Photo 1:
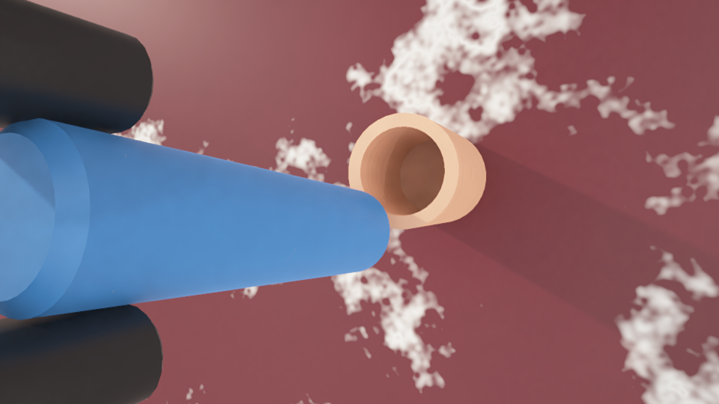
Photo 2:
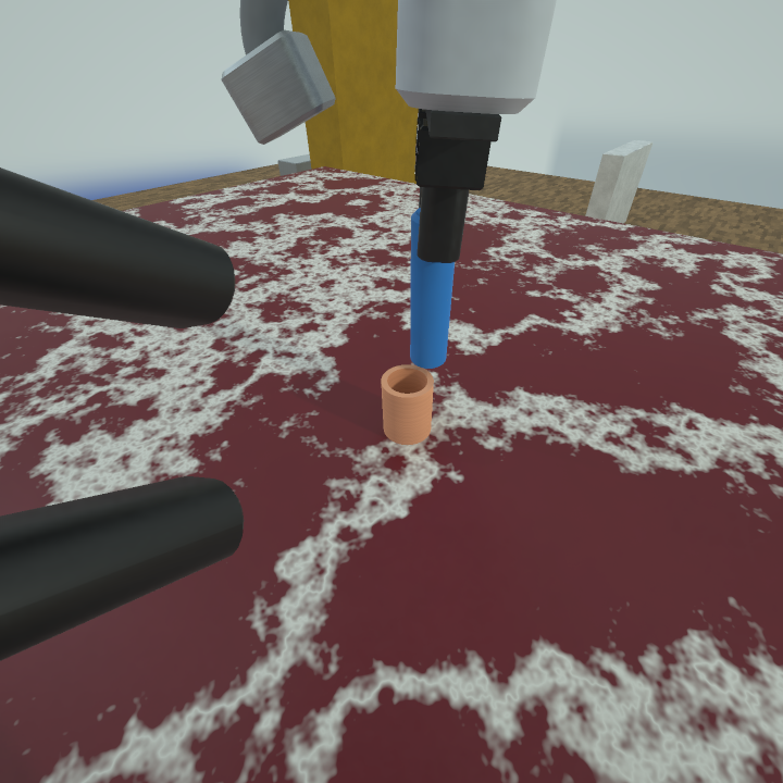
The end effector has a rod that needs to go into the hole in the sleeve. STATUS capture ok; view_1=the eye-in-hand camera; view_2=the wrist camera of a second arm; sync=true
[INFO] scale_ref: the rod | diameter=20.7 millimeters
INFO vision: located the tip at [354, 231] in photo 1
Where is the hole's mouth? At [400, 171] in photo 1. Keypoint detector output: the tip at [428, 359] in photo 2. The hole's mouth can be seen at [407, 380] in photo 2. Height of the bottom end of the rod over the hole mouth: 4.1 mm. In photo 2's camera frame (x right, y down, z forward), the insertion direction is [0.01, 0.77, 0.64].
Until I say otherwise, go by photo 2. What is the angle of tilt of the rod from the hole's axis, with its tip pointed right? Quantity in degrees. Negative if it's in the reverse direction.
0

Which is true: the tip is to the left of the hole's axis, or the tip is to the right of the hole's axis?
right

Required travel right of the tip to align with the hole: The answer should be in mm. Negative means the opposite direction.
-11.4

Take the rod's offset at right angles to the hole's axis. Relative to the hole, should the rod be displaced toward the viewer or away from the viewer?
Toward the viewer

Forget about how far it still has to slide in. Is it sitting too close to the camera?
No

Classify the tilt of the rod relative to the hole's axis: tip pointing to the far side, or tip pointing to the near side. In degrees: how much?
far side, 4°

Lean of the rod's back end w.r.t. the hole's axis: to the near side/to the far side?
near side

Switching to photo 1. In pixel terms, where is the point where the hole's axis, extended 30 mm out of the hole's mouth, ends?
[349, 163]

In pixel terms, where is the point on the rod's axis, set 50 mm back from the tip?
[222, 225]

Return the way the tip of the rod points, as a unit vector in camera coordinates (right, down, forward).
[0.41, 0.07, 0.91]

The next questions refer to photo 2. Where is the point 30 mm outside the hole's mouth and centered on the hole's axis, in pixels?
[407, 334]

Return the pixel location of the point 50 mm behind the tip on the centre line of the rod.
[431, 281]

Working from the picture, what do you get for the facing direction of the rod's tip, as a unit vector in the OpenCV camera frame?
[0.01, 0.71, 0.70]

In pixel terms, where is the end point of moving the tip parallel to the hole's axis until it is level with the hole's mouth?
[427, 364]

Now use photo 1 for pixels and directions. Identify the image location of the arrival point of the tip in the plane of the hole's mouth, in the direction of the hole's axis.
[361, 230]
